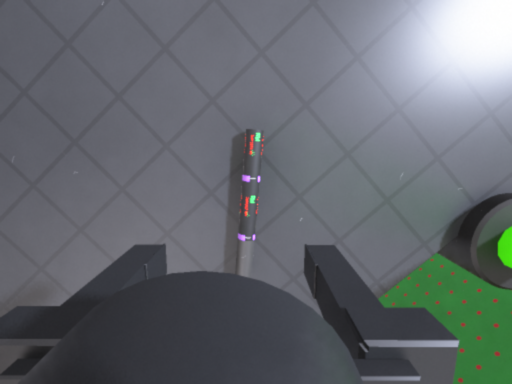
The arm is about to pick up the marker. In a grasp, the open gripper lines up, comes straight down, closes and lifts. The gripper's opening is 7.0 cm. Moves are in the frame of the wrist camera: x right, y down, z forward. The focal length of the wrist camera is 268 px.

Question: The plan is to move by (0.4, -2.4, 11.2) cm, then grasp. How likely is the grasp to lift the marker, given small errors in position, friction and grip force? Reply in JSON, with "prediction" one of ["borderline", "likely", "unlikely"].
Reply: {"prediction": "likely"}

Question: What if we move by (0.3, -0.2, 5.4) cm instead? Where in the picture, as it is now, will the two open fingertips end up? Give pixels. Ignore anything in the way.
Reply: (196, 236) and (295, 237)

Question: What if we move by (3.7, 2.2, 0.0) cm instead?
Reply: (240, 302) and (377, 302)

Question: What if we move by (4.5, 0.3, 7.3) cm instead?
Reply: (255, 238) and (345, 239)

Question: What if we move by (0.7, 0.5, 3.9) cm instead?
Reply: (197, 251) and (304, 251)

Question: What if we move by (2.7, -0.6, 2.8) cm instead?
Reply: (226, 236) and (340, 236)

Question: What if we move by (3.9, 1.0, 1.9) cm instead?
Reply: (245, 268) and (366, 268)

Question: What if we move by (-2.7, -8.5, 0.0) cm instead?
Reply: (113, 92) and (251, 92)
